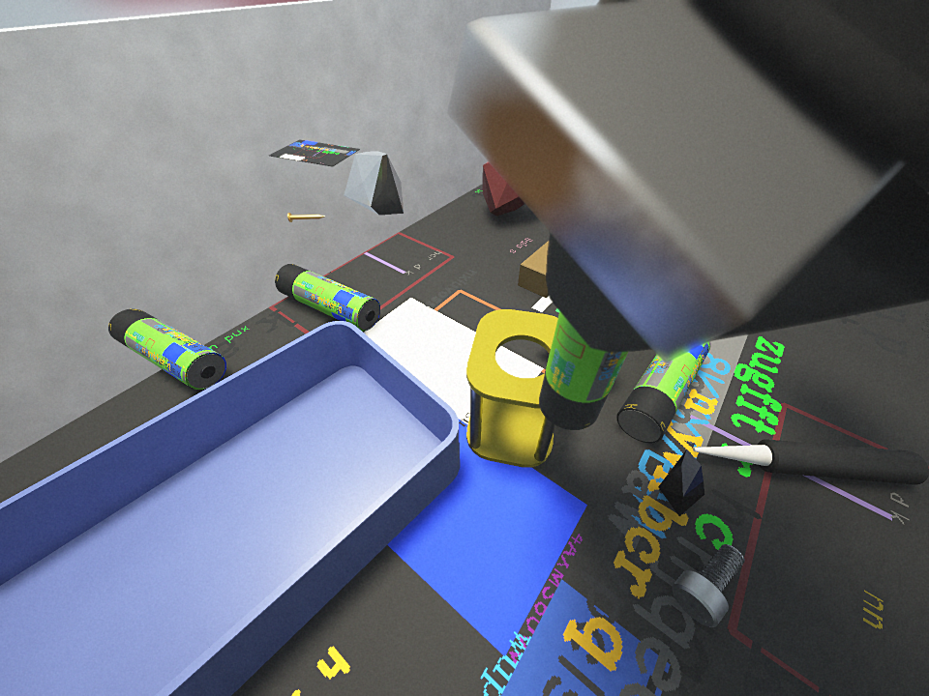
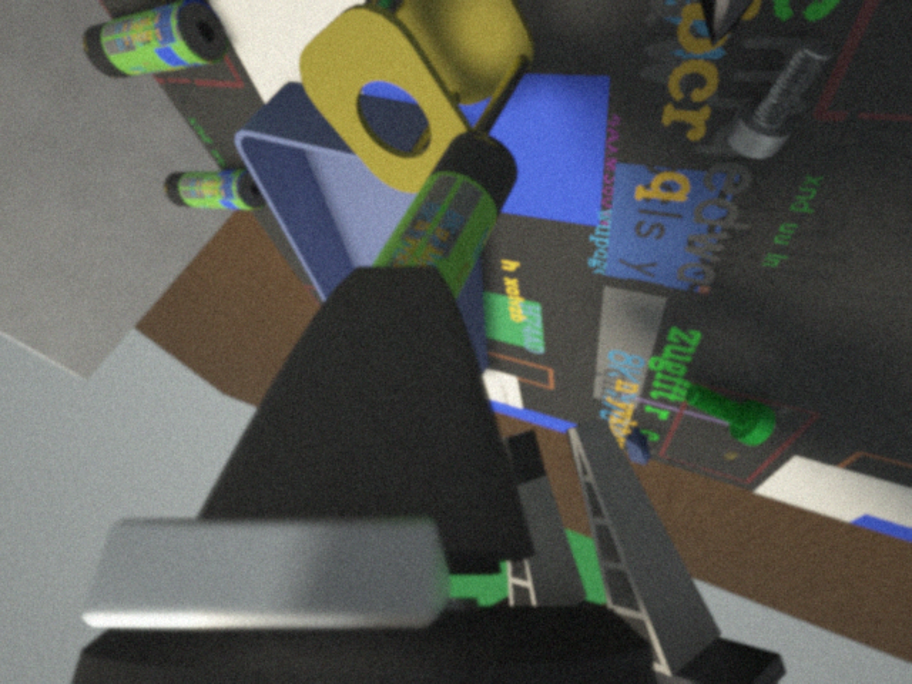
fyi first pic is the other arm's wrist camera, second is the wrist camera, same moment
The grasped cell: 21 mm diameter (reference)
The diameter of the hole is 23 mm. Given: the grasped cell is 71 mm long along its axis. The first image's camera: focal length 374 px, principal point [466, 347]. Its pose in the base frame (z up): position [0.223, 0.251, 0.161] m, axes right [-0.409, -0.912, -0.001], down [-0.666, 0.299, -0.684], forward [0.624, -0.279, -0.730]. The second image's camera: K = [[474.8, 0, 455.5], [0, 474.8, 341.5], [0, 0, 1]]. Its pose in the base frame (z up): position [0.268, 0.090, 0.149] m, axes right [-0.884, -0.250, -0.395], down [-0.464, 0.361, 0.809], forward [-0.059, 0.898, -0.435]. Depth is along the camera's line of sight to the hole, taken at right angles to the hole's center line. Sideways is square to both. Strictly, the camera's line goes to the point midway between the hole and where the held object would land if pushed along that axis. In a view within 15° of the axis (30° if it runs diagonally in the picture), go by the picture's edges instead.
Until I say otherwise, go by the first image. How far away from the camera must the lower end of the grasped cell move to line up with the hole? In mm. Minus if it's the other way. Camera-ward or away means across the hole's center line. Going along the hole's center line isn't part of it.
18.2

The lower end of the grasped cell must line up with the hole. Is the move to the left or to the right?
left

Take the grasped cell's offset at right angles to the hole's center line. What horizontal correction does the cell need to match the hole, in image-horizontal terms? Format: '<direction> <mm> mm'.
left 20.1 mm
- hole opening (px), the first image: [524, 355]
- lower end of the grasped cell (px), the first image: [568, 404]
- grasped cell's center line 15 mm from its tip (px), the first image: [577, 378]
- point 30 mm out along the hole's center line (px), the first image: [533, 296]
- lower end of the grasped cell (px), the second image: [482, 164]
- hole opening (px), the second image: [393, 122]
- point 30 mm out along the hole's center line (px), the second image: [338, 196]
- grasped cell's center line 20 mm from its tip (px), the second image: [453, 215]
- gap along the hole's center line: 0.2 mm
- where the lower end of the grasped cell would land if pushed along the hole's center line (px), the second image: [482, 164]
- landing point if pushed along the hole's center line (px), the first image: [568, 405]
